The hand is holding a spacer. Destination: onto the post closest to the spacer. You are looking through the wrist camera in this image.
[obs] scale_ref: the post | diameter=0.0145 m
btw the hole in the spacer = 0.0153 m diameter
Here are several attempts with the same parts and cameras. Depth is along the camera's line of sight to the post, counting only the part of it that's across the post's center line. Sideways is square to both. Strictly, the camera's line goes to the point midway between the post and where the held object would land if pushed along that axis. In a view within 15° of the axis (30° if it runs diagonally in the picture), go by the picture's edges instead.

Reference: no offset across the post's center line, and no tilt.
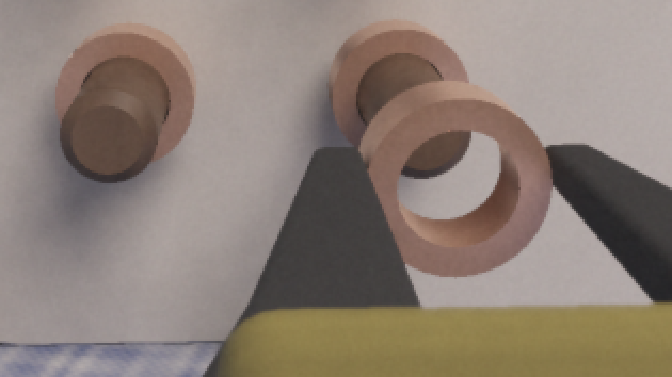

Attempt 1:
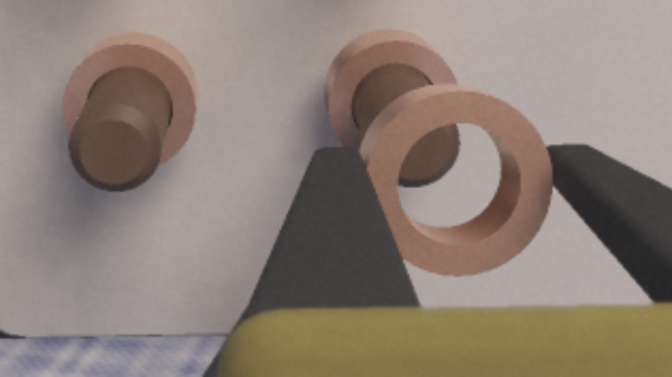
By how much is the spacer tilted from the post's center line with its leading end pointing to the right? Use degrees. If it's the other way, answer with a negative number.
-5
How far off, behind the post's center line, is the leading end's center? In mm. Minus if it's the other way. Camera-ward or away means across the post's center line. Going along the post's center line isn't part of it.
-3.6
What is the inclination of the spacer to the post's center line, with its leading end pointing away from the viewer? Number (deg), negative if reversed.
8
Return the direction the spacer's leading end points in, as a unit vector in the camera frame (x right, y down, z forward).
[-0.02, -0.09, 1.00]

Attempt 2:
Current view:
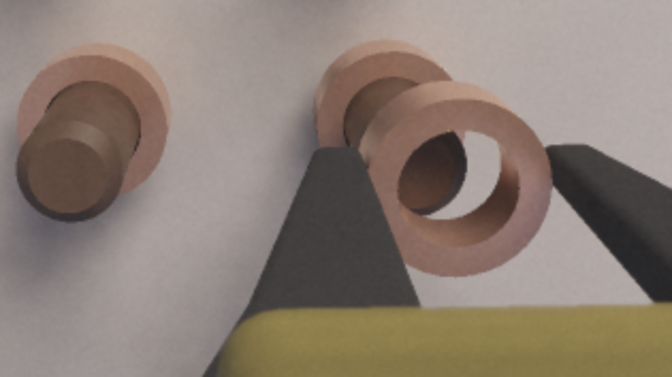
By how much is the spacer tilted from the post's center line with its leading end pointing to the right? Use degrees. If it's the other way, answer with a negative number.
0
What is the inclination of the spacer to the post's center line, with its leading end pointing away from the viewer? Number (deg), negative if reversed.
0
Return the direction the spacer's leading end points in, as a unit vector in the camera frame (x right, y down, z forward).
[-0.02, -0.23, 0.97]

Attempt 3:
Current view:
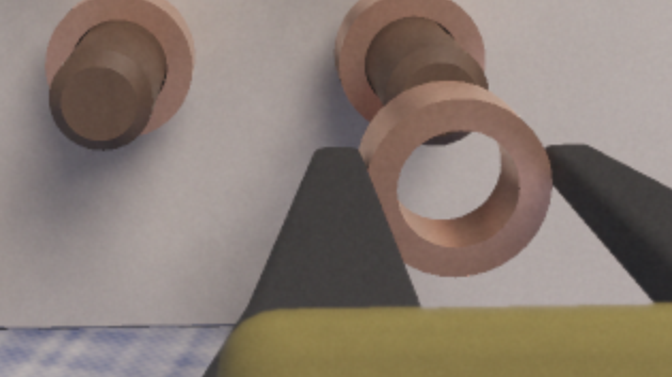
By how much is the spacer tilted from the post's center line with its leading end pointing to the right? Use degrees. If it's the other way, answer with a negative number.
0
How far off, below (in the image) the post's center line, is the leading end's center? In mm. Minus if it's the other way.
7.7
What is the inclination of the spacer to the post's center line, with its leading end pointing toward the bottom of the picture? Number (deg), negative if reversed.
0
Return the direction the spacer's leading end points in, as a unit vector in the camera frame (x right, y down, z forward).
[-0.01, -0.23, 0.97]

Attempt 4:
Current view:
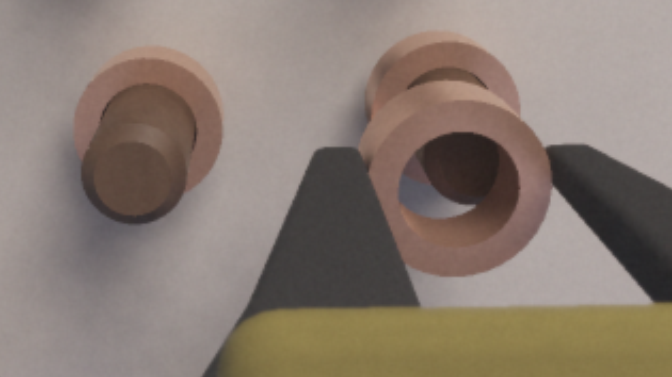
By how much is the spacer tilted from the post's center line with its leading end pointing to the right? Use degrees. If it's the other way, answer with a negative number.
-1
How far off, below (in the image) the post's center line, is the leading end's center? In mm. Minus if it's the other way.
0.4
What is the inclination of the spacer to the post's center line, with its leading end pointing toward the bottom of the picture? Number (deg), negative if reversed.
-1
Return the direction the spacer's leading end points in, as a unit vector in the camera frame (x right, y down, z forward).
[-0.04, -0.25, 0.97]

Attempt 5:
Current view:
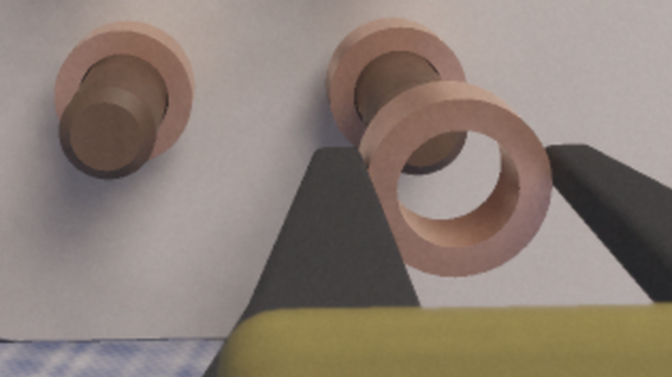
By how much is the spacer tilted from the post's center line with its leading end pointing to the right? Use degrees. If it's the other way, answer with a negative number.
0
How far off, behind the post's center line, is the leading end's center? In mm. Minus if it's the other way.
0.3
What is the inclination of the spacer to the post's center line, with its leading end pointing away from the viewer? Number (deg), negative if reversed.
0
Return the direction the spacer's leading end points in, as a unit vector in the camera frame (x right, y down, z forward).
[-0.02, -0.23, 0.97]

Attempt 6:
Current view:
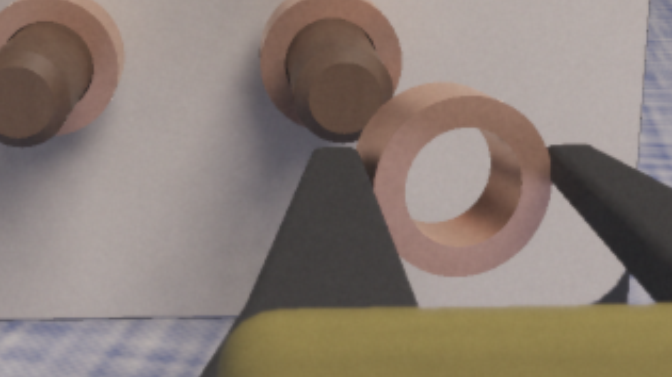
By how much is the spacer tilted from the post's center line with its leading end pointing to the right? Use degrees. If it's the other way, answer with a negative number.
-10
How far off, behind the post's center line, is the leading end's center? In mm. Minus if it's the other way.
11.1
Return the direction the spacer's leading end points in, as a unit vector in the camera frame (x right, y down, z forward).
[-0.18, -0.18, 0.97]

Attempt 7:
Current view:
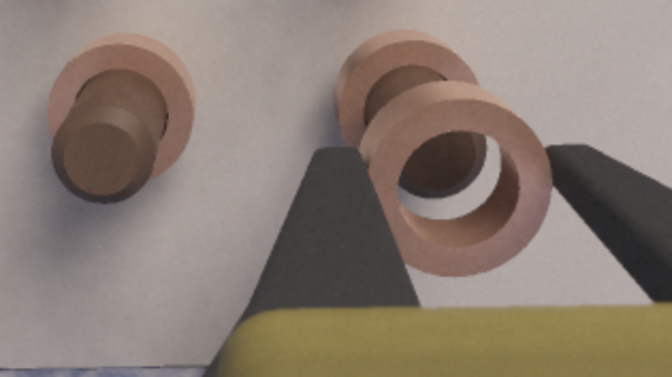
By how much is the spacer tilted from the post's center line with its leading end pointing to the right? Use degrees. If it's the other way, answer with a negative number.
0
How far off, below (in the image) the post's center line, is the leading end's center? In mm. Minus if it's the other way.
-0.1
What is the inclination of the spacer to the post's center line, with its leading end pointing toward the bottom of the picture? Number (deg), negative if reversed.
0
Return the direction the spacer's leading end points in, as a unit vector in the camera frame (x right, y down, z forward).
[-0.02, -0.23, 0.97]
